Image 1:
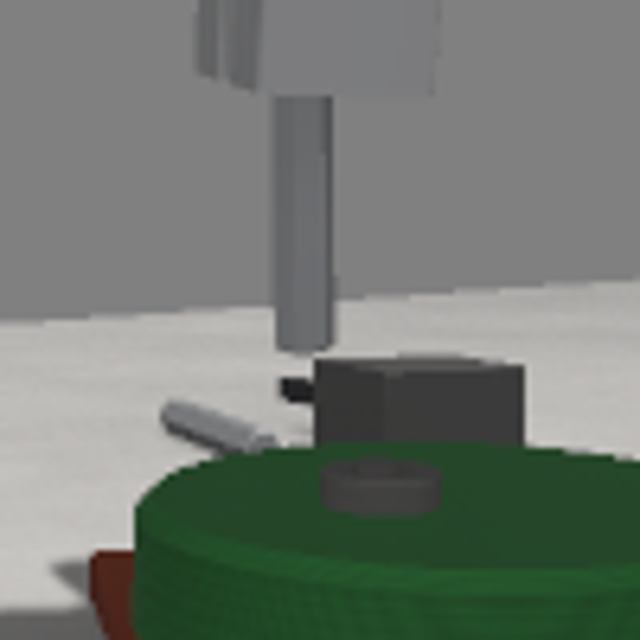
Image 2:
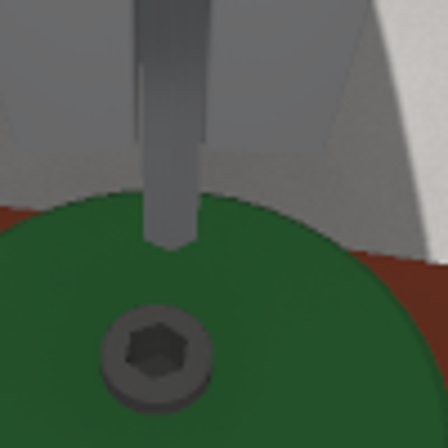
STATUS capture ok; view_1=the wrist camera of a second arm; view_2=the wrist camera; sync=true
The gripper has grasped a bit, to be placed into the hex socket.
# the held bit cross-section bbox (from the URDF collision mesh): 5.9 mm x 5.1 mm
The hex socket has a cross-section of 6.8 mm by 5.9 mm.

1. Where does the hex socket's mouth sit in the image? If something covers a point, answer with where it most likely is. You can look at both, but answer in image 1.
(382, 469)
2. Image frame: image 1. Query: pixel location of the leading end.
(304, 349)
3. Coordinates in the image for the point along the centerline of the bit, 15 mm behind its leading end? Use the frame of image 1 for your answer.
(302, 191)
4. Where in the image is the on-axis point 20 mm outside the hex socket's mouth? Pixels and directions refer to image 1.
(387, 259)
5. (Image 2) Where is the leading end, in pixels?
(170, 228)
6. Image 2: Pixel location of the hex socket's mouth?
(156, 350)
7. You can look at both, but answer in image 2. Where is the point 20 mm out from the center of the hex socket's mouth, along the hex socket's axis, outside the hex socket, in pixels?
(158, 246)
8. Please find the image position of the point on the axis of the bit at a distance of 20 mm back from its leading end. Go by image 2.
(171, 97)
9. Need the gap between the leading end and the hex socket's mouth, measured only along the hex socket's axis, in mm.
11.4
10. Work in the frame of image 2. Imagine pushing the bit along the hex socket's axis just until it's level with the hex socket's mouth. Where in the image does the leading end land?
(169, 287)
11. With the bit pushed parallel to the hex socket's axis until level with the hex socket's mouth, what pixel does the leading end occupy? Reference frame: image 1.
(302, 469)
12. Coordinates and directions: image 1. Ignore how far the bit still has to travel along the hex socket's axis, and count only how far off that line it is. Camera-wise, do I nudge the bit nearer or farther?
farther
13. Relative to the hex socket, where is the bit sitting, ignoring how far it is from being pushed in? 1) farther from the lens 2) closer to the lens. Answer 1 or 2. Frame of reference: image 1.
2
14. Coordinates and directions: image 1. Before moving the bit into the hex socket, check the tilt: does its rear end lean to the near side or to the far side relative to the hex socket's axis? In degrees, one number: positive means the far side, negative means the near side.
-1
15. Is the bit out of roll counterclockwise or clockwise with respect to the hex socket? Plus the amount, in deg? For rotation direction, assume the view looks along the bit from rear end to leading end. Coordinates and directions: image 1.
7 degrees counterclockwise
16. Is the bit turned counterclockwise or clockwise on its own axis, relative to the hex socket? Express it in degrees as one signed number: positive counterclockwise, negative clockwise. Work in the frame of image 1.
7
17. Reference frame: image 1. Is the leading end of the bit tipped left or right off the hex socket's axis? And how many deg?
2 degrees right
